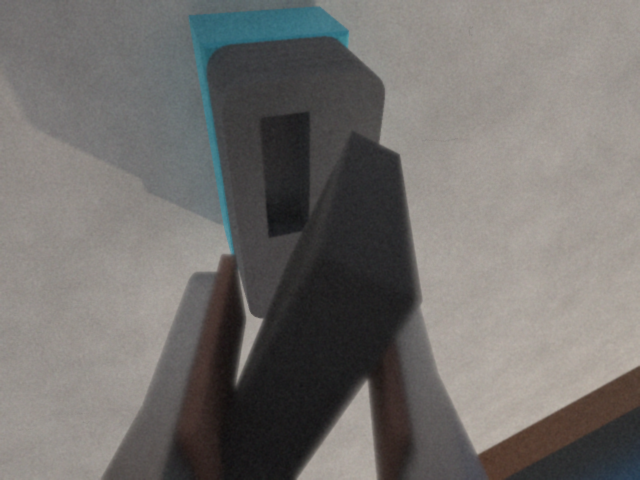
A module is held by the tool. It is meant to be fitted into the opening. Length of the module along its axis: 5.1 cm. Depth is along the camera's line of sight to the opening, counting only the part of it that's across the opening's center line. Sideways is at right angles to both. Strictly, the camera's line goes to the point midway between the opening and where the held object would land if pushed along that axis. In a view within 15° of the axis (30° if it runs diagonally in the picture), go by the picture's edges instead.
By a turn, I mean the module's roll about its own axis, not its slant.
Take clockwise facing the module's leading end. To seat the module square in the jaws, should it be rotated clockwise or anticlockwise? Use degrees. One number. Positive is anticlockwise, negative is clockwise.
-25
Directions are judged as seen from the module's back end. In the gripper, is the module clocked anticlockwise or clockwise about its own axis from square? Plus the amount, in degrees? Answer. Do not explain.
25° clockwise
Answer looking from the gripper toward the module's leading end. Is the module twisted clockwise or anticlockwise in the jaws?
clockwise
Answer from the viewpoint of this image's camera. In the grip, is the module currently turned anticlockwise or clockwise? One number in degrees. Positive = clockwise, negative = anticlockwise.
25
